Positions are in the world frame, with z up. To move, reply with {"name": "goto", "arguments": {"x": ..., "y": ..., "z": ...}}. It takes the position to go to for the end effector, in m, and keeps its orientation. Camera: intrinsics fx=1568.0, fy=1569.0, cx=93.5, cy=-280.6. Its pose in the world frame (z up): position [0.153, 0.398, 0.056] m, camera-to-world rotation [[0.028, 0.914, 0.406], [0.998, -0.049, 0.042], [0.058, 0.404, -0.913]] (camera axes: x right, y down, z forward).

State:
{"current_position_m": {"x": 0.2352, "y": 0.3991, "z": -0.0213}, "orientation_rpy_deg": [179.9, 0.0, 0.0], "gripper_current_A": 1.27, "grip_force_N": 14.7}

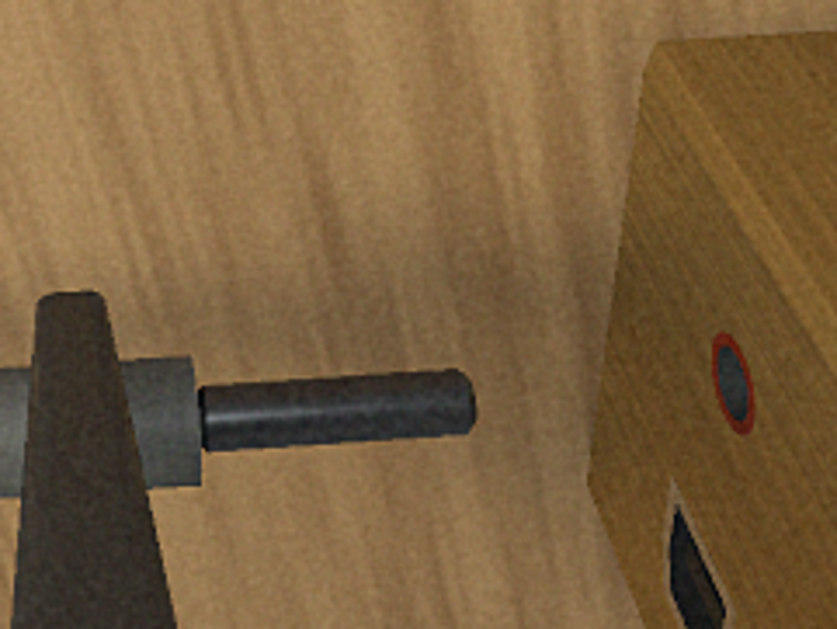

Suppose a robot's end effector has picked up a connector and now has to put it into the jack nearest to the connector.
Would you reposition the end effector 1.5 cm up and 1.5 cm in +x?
{"name": "goto", "arguments": {"x": 0.2502, "y": 0.3991, "z": -0.0063}}

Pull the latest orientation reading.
[179.9, 0.0, 0.0]

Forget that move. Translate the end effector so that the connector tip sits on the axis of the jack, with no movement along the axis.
{"name": "goto", "arguments": {"x": 0.2352, "y": 0.3991, "z": -0.0213}}
